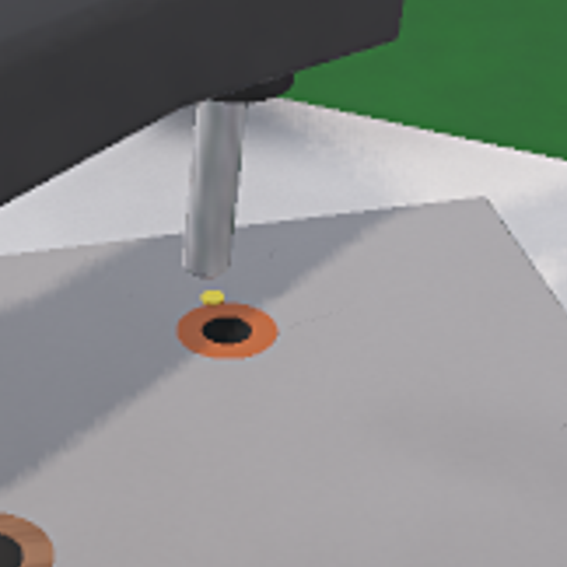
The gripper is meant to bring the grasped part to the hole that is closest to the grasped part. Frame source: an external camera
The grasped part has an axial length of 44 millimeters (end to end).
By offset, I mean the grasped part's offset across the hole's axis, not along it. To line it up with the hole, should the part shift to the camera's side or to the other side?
the other side
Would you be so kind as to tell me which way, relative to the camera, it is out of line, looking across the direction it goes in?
Toward the camera
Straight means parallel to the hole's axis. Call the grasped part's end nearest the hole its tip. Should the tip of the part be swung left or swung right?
It should be swung right.
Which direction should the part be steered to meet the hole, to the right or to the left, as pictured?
It should be steered to the right.
